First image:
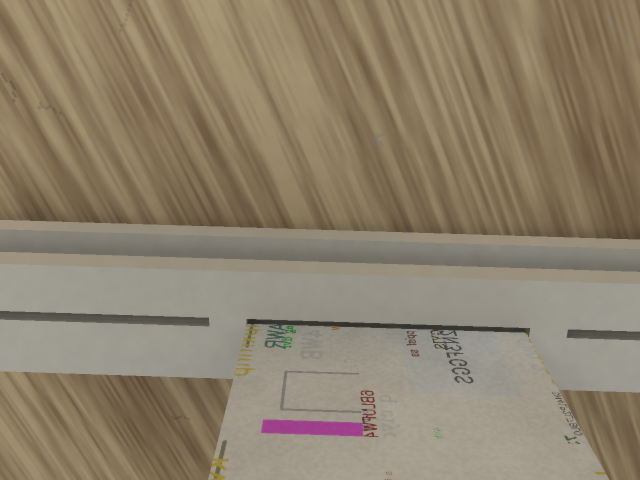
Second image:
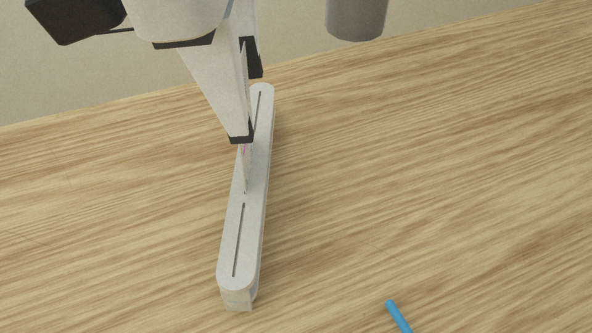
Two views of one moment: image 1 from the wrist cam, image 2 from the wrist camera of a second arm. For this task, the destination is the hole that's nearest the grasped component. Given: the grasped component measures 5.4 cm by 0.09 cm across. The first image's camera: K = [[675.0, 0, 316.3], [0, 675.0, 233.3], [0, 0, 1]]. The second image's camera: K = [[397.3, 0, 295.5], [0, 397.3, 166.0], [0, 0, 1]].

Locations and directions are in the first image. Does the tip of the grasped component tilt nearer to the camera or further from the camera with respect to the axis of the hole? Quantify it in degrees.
0 deg
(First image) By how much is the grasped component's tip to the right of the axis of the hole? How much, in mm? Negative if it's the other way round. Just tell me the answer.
-0.4
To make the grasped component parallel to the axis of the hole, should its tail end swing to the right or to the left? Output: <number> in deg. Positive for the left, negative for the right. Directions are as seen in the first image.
0
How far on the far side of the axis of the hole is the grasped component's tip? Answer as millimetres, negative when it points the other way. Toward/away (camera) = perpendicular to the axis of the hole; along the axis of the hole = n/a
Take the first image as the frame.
0.3
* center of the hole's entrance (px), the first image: (387, 327)
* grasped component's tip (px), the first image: (386, 329)
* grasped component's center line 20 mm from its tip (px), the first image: (395, 386)
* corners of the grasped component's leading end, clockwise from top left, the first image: (254, 323), (518, 332), (518, 336), (254, 327)
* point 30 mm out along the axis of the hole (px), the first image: (403, 420)
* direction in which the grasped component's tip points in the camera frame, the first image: [0.02, -0.34, 0.94]
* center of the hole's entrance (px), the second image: (249, 164)
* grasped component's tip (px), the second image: (249, 165)
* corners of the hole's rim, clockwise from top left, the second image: (252, 139), (254, 139), (246, 193), (244, 193)
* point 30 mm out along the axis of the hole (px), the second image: (246, 135)
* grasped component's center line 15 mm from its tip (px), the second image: (248, 150)
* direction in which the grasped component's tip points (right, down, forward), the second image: [-0.01, 0.67, 0.74]
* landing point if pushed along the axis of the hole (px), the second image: (250, 165)
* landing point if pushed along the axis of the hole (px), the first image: (386, 329)
